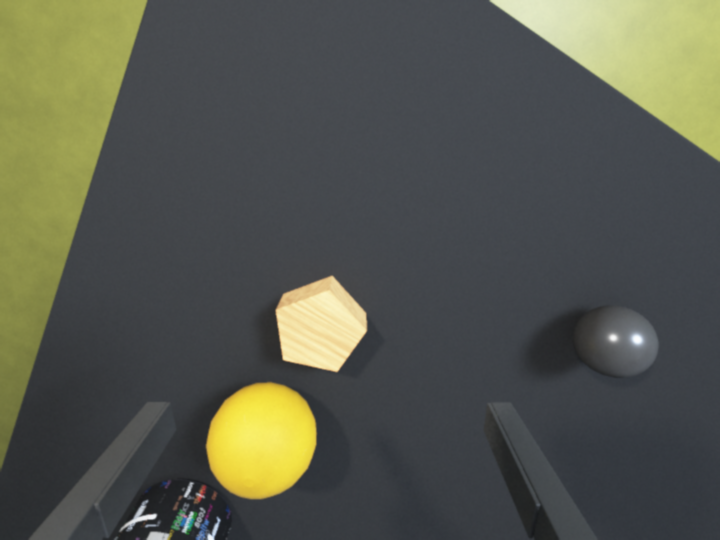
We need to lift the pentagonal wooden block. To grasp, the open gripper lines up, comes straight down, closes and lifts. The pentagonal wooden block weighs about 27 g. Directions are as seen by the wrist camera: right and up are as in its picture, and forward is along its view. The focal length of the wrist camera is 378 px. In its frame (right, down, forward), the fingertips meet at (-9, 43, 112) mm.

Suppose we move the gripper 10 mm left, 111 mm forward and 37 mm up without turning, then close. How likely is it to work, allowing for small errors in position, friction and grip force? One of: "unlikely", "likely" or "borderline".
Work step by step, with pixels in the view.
Open fingertips: (250, 280) and (406, 281)
Their height above the table: 14 mm
Way in: clear.
The fingers overlap it by 9 mm from their tips.
They only catch its edge, so the first finger pushes it aside.
Answer: unlikely

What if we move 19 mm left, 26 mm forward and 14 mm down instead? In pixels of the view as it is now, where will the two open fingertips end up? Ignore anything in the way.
(155, 425) and (408, 426)

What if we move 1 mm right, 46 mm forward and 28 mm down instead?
(231, 441) and (452, 442)

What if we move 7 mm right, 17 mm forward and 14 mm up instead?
(218, 356) and (488, 356)
